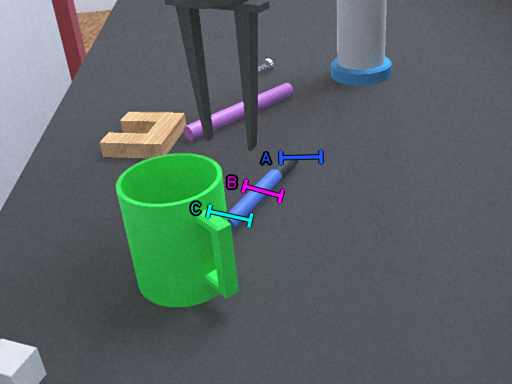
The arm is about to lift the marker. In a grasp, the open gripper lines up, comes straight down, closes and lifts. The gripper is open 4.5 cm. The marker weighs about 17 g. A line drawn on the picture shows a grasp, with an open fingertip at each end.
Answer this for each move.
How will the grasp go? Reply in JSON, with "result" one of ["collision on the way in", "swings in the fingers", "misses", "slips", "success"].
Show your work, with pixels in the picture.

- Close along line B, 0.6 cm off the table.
Open fingertips: (244, 186) and (281, 196)
Way in: clear.
The fingers overlap it by 1.0 cm from their tips.
Width at the pads: 1.6 cm
Once gripped, the pads press on it head-on.
Weight: about 17 g
Center of mass: (262, 189), 0.0 cm horizontally from the middle of where it's gripped
The pads can hold that.
Answer: {"result": "success"}
